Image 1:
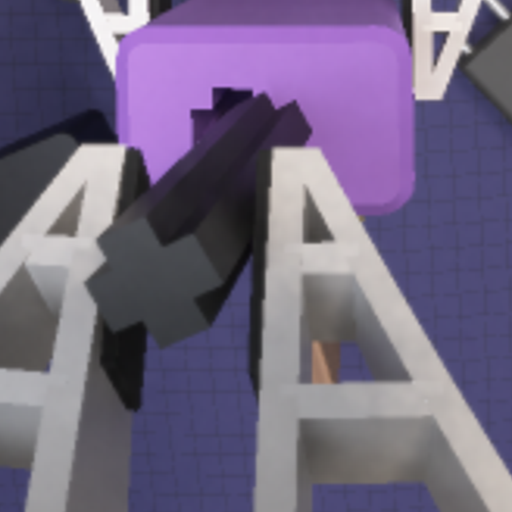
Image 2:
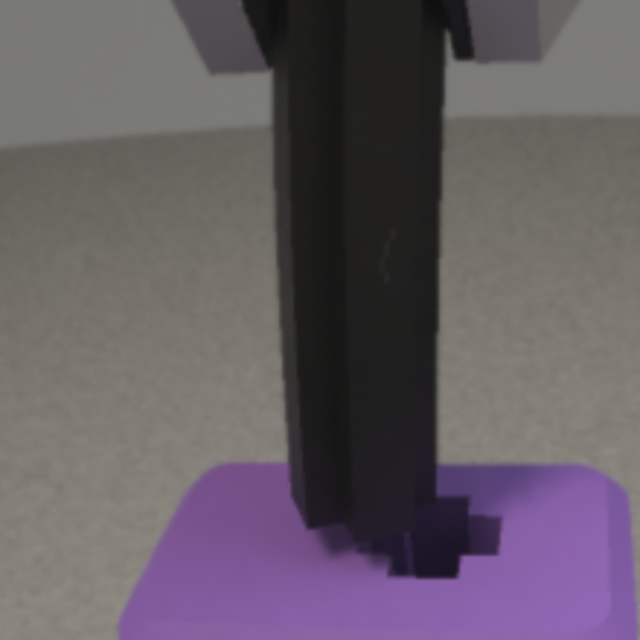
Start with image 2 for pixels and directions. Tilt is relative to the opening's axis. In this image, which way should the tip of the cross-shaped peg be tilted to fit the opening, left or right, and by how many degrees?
Right, 4 degrees
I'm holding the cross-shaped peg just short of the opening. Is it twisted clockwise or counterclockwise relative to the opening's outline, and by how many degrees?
Counterclockwise, 28 degrees.
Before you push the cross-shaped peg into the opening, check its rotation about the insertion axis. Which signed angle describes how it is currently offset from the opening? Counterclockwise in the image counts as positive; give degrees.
+28°
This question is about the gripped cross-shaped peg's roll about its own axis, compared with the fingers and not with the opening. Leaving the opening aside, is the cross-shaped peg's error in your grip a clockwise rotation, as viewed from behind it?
No
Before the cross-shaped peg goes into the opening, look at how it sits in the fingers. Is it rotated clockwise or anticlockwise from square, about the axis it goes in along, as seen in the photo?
It's rotated anticlockwise from square.
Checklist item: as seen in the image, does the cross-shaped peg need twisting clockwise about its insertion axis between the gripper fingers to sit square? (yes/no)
Yes
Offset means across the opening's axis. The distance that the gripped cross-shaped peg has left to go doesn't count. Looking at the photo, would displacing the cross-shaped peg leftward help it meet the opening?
No
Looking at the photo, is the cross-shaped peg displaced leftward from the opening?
Yes
